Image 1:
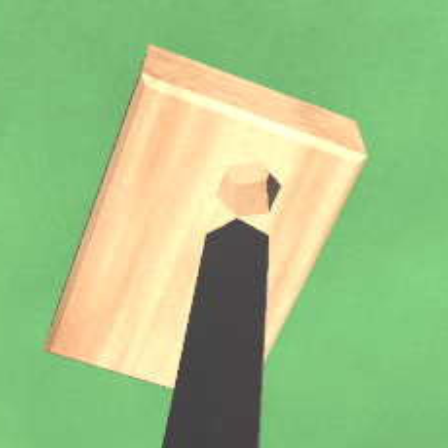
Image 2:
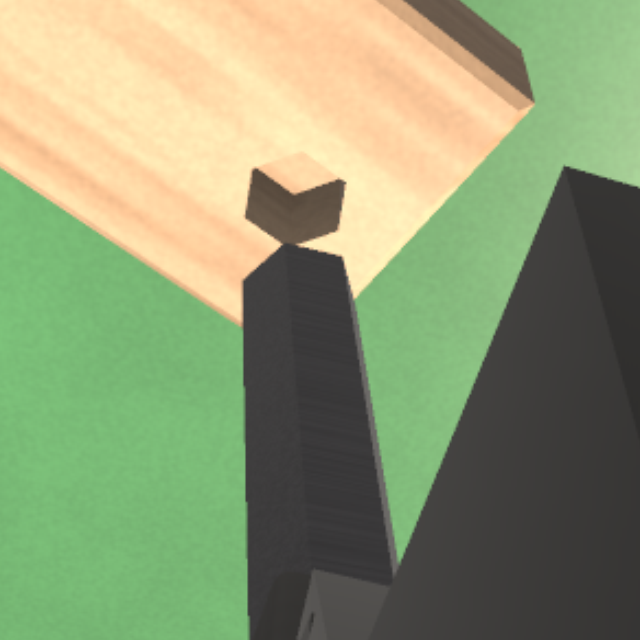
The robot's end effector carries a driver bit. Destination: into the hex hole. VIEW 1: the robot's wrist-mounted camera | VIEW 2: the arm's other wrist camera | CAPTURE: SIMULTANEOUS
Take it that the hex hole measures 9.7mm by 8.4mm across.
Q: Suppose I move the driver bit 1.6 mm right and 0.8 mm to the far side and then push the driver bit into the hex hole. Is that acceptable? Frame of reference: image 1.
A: No. Swing the driver bit's back end 3° right and 5° to the far side, pivoting on its tip. Turn it 22° clockwise, as seen from its back end. Then make that move, and guide it straight in.
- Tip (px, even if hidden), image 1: [237, 249]
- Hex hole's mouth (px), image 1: [248, 190]
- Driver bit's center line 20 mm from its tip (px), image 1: [227, 332]
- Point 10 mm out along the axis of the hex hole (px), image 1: [249, 223]
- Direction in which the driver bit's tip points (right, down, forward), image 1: [0.04, -0.40, 0.92]
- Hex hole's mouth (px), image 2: [294, 200]
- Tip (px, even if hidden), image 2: [299, 290]
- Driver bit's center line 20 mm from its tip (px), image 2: [312, 436]
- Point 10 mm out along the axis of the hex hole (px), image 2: [288, 254]
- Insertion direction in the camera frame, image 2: [-0.02, -0.47, 0.88]
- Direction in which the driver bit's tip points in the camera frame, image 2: [-0.11, -0.44, 0.89]
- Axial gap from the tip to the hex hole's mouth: 18.1 mm
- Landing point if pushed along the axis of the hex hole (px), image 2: [308, 186]
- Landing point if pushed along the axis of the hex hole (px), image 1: [237, 185]
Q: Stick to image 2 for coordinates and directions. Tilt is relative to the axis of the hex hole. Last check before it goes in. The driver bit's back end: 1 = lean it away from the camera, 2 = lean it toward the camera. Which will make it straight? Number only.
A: 1
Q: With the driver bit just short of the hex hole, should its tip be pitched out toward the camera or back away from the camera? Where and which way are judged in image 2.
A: Out toward the camera
